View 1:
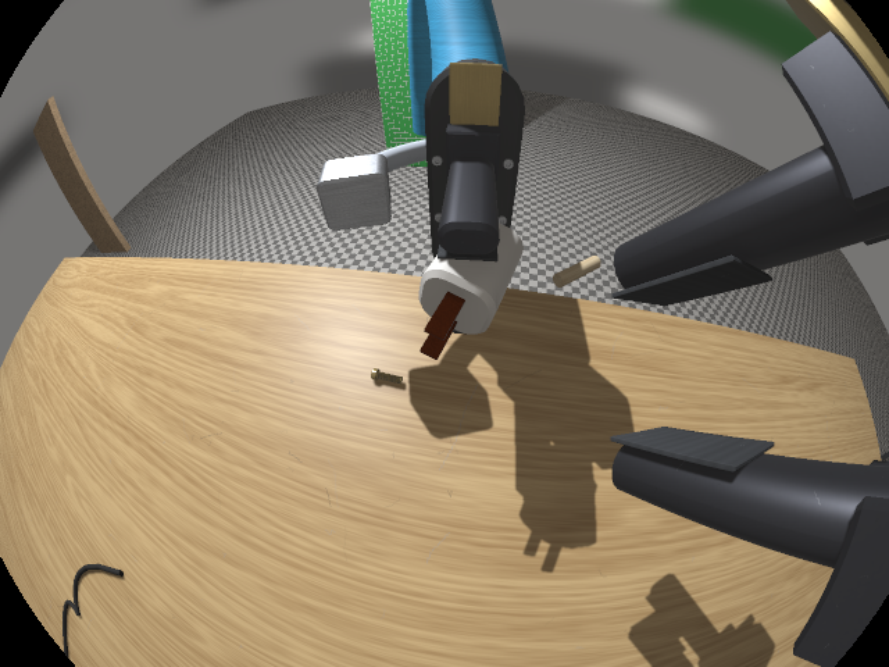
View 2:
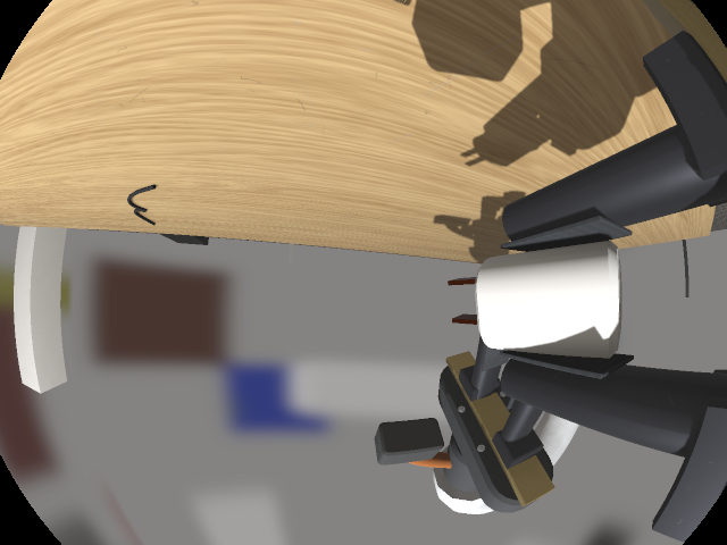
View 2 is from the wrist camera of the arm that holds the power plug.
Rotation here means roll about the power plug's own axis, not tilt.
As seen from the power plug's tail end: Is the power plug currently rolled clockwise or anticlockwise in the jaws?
Anticlockwise

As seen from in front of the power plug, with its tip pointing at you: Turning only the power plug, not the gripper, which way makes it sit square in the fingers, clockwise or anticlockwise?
Anticlockwise

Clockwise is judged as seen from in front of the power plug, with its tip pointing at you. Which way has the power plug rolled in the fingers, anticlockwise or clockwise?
Clockwise

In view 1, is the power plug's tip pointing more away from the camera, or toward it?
Toward
